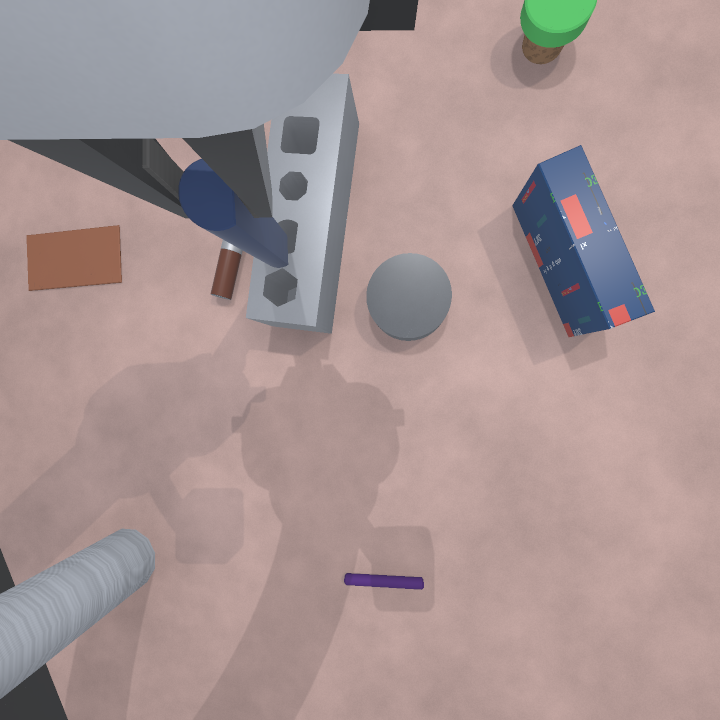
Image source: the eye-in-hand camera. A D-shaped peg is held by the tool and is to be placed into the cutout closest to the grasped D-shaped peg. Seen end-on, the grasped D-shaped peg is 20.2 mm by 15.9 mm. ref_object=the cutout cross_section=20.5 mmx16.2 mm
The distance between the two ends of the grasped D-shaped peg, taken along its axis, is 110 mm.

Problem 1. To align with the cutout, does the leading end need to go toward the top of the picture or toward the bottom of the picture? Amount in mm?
Up, 9.0 mm

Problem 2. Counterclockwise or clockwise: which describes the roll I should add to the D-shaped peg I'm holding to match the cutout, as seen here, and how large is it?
Clockwise, 8°.

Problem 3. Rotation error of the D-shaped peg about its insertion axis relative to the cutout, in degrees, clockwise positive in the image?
-8

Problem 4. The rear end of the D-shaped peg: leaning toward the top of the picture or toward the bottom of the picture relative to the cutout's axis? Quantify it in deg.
Down, 10°

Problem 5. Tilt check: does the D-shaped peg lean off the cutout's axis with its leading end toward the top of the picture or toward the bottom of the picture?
Up

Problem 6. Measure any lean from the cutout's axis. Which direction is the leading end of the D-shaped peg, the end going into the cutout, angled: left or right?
left

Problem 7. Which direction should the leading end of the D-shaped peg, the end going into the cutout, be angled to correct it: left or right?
right
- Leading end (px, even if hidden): (277, 250)
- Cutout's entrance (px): (286, 236)
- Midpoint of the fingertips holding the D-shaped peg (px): (229, 206)
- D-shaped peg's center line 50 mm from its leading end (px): (259, 233)
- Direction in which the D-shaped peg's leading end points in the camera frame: [-0.07, -0.16, 0.98]
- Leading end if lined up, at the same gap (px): (284, 234)
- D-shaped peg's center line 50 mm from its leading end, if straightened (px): (237, 214)
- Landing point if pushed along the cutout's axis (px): (280, 252)
